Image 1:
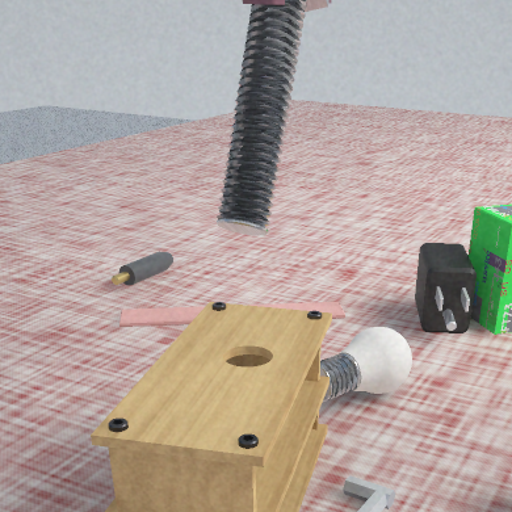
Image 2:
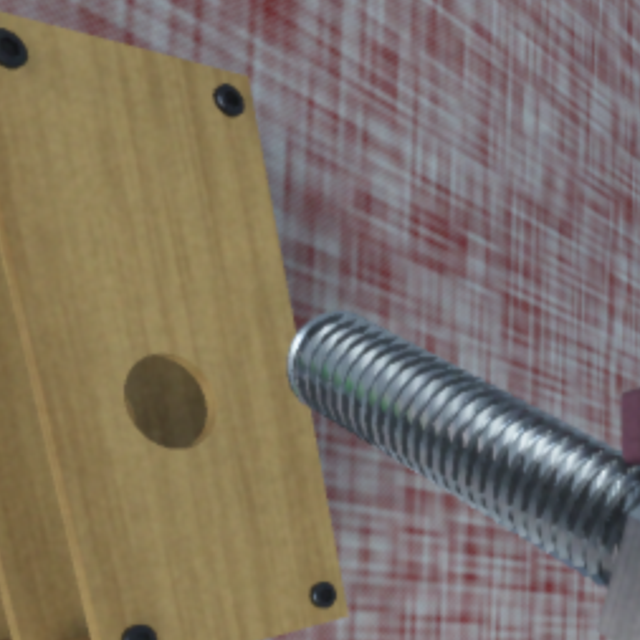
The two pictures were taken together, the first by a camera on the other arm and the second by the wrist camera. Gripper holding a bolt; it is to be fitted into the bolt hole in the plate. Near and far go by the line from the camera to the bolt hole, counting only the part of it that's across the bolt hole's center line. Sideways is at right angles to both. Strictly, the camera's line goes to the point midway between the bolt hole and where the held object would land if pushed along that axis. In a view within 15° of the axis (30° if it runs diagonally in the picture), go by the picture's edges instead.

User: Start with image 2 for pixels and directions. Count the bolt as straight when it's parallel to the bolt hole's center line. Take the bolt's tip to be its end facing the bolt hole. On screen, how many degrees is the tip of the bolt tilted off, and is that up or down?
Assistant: 26°, up
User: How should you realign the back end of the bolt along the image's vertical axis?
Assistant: Tilt it up
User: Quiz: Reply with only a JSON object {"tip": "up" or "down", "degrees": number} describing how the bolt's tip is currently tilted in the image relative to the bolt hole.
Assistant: {"tip": "up", "degrees": 26}
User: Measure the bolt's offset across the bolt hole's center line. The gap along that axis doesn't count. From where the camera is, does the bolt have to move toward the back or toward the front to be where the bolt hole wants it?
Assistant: front
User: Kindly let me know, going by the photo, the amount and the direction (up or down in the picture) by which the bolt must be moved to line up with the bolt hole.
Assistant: Down, 1 mm
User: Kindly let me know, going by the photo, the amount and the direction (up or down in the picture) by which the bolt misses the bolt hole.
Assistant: Up, 1 mm
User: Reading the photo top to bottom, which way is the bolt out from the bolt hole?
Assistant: Toward the top
